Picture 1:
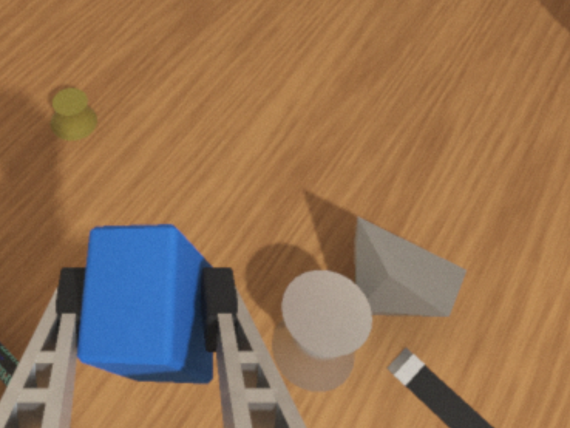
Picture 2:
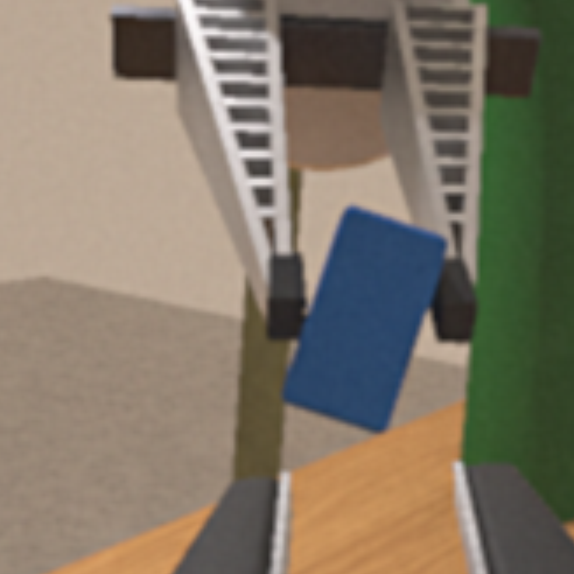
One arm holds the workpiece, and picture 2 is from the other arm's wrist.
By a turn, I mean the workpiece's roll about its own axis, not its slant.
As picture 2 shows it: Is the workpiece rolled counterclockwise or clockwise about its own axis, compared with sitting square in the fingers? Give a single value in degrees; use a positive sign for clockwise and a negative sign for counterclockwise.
18
